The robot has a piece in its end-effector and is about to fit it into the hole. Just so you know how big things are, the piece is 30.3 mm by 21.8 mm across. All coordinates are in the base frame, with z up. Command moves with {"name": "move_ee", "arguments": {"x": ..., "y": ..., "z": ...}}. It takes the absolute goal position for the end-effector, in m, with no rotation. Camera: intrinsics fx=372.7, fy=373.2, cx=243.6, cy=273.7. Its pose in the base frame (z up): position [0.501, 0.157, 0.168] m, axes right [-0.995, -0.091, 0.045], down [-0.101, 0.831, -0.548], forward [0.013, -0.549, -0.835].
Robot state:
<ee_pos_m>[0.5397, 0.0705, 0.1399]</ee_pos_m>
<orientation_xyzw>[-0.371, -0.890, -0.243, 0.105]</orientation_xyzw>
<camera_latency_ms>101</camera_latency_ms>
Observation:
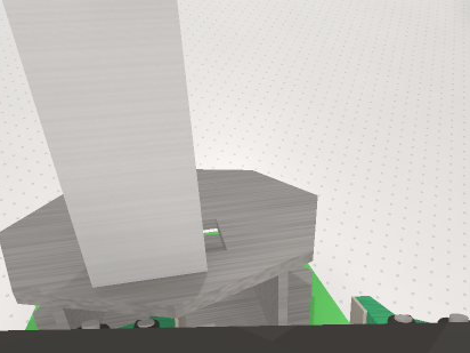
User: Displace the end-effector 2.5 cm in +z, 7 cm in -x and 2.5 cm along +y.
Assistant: {"name": "move_ee", "arguments": {"x": 0.4697, "y": 0.0955, "z": 0.1649}}

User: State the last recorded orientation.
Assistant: [-0.371, -0.890, -0.243, 0.105]
